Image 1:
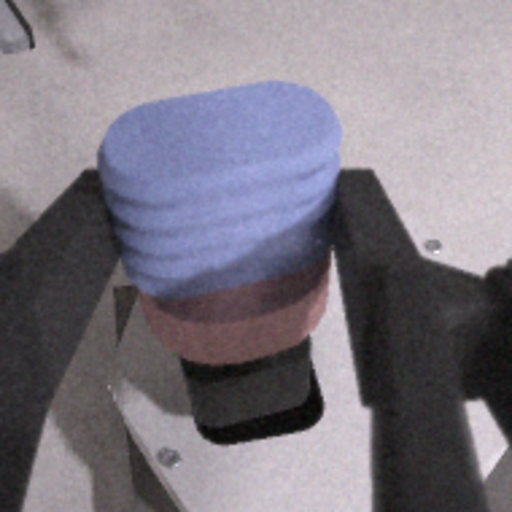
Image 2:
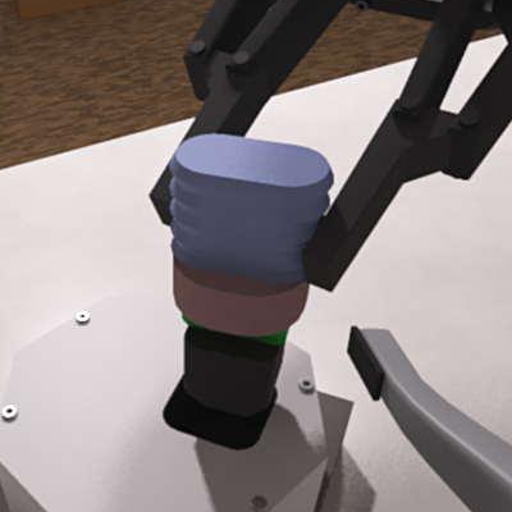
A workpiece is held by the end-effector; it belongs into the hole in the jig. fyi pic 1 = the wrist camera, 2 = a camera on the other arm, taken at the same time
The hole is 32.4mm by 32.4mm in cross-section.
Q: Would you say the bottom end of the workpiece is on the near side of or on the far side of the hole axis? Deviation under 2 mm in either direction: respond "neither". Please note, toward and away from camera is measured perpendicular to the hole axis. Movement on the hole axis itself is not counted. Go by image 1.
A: near side
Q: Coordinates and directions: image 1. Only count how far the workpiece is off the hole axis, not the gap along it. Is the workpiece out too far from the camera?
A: No
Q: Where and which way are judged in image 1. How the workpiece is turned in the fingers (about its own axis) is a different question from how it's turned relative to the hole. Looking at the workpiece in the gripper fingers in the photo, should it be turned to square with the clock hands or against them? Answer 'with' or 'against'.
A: with
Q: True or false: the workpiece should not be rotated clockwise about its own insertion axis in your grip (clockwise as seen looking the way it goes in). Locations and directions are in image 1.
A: False
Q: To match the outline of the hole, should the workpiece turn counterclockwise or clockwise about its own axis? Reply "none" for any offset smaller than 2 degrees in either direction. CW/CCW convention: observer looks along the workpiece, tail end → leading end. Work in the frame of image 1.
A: clockwise
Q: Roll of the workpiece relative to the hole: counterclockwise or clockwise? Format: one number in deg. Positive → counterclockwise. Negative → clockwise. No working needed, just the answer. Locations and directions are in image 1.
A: 5
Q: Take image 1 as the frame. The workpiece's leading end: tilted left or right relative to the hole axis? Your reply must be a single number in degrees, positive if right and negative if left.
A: 0
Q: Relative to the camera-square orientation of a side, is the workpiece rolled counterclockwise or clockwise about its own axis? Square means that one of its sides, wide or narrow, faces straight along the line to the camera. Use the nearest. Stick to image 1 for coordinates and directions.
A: counterclockwise
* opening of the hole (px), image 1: [252, 382]
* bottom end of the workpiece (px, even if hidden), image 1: [243, 386]
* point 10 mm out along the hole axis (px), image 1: [251, 364]
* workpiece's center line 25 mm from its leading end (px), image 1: [237, 336]
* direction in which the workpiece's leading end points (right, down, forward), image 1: [-0.04, 0.78, 0.63]
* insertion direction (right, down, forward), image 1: [-0.04, 0.77, 0.63]
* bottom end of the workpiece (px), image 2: [232, 391]
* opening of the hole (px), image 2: [220, 402]
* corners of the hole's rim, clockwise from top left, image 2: [194, 358], [280, 384], [250, 453], [158, 422]
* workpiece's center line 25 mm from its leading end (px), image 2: [236, 338]
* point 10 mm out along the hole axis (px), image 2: [222, 383]
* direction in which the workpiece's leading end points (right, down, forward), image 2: [0.03, 0.70, 0.71]
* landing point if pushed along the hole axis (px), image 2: [231, 399]
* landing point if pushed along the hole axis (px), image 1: [244, 393]
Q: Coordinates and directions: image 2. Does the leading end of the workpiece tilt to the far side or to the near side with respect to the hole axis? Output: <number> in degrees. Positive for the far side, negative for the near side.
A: 0
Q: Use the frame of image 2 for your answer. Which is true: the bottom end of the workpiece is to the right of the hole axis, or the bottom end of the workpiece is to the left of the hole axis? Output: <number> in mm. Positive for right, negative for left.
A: 3.6
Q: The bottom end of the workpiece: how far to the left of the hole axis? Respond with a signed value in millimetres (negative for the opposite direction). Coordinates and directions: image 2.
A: -3.6
